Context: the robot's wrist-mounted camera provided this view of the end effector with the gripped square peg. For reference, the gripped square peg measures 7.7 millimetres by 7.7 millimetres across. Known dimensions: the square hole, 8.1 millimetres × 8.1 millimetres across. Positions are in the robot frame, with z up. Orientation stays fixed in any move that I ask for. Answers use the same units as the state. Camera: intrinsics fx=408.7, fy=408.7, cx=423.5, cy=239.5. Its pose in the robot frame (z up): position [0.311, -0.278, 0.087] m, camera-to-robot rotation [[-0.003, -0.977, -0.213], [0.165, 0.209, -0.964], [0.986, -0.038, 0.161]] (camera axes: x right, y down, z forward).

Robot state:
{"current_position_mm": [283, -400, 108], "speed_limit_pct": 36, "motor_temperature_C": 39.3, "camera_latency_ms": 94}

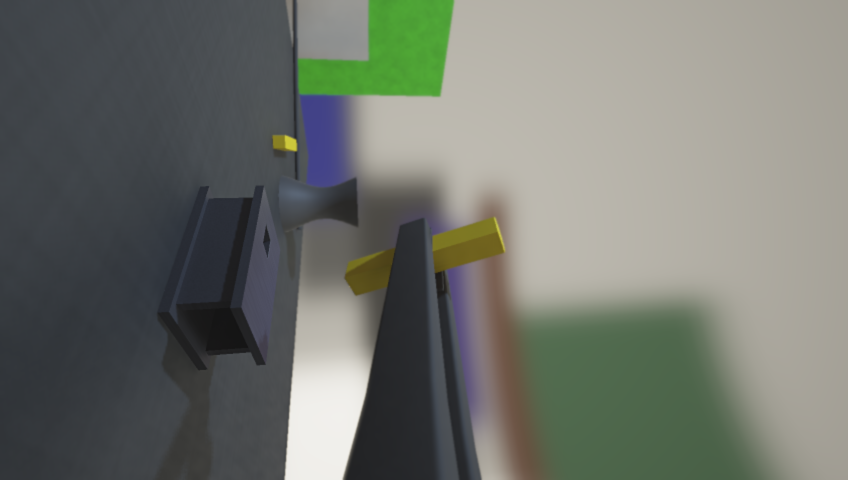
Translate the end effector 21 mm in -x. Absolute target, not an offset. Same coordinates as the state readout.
[262, -400, 108]
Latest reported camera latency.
94 ms
